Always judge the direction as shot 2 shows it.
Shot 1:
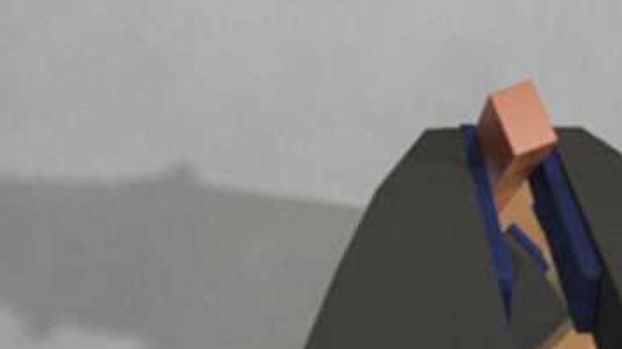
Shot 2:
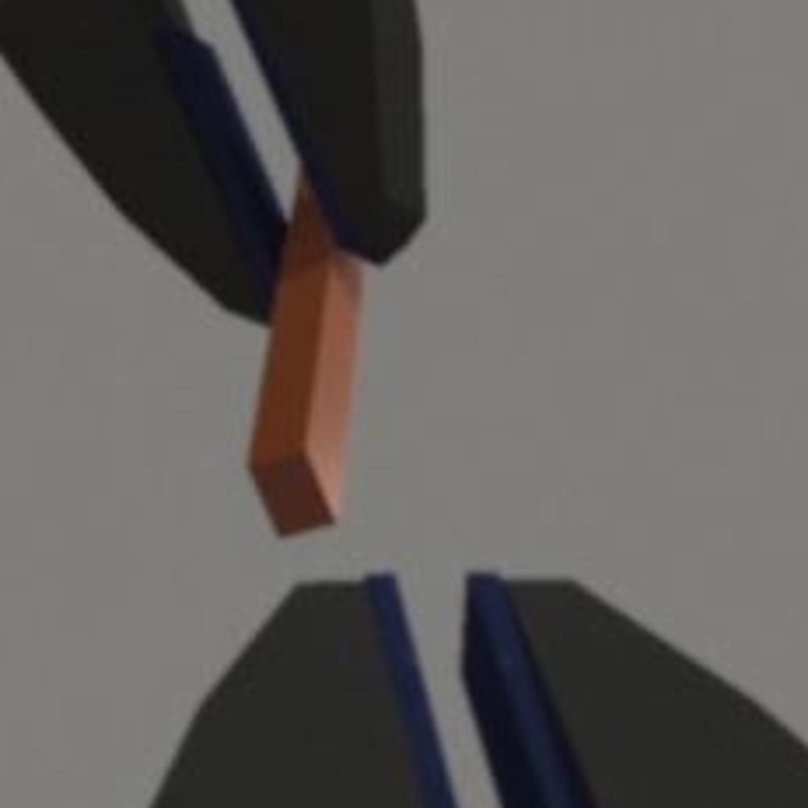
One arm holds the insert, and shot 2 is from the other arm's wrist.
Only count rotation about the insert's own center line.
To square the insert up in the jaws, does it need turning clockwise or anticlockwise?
anticlockwise
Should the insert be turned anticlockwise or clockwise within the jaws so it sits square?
anticlockwise
